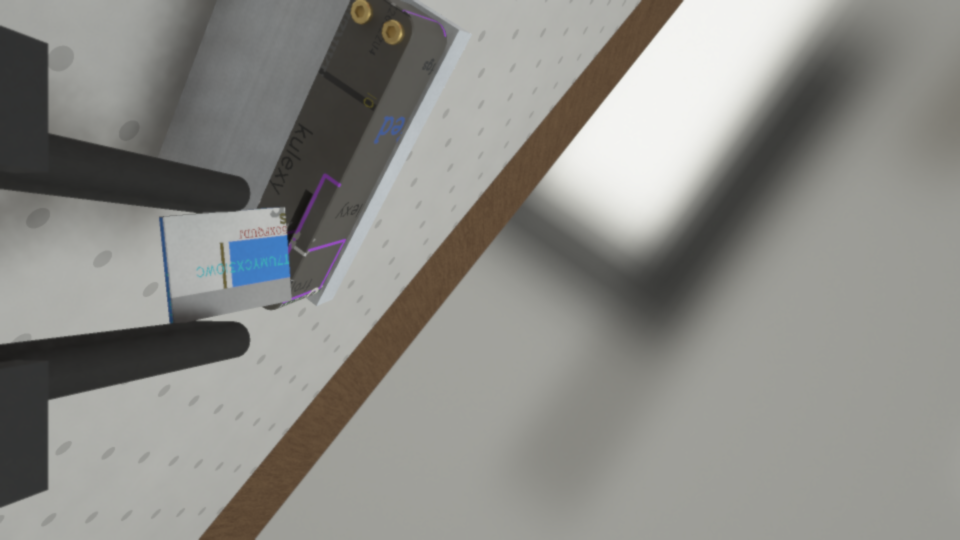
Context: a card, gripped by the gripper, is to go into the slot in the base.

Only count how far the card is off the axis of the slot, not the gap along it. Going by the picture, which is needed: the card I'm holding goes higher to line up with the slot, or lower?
higher

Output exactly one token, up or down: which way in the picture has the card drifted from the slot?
down

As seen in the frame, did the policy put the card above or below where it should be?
Below

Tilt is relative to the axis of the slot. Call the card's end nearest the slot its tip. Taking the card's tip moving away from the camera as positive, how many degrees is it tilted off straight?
-16°

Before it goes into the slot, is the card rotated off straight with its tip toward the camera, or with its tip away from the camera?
It's rotated with its tip toward the camera.

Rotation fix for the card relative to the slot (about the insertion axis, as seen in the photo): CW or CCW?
CW

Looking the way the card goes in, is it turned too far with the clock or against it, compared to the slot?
Against it

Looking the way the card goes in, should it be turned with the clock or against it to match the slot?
With it

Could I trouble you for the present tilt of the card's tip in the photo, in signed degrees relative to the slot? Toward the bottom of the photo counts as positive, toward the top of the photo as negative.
+6°

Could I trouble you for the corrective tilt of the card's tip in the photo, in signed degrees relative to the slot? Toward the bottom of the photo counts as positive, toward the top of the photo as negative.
-6°
